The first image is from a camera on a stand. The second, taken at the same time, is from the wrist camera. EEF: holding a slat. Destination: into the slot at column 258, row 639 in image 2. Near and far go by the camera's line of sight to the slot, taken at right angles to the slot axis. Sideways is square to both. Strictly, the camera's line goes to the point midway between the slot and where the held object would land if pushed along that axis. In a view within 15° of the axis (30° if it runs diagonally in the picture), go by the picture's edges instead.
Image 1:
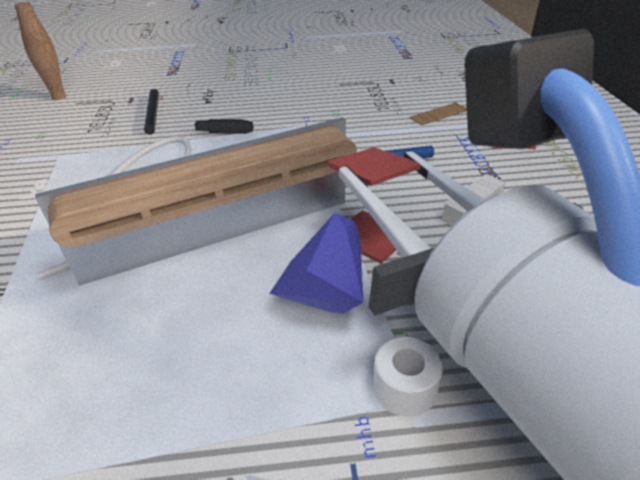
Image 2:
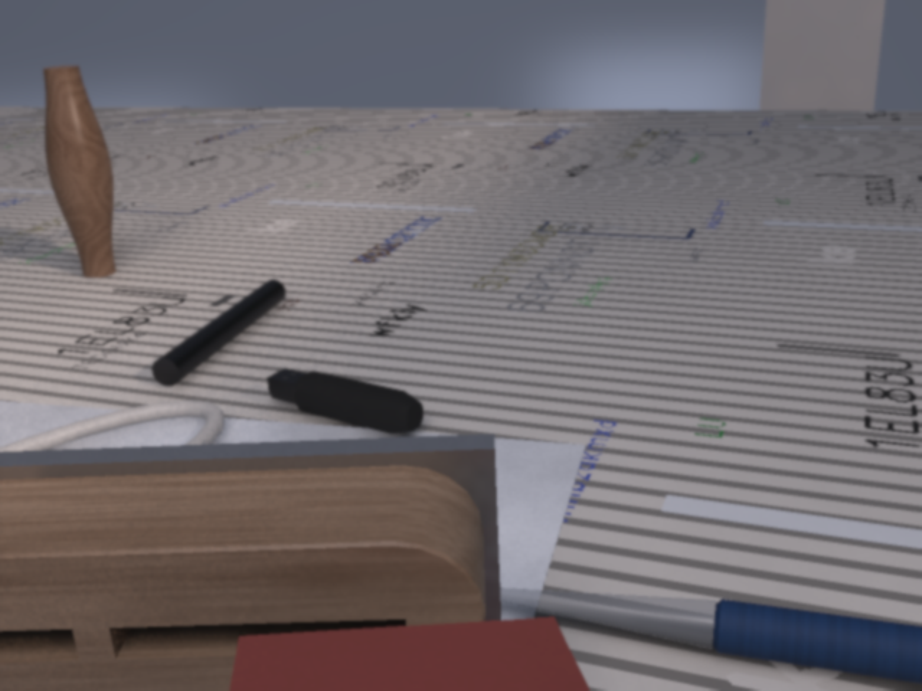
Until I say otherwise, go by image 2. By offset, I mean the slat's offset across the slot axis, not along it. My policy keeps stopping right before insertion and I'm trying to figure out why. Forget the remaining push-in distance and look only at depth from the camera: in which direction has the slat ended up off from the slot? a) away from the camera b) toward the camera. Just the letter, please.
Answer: b
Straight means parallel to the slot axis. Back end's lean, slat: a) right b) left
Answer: a
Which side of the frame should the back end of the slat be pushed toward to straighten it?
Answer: Left
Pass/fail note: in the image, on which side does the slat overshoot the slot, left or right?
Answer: Right
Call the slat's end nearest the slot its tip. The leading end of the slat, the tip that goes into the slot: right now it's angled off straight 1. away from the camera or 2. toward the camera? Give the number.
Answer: 1
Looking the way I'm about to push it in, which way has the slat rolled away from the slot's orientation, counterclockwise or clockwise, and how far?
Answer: Clockwise, 3°.
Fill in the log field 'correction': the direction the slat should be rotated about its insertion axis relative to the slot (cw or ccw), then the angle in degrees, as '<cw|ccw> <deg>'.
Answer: ccw 3
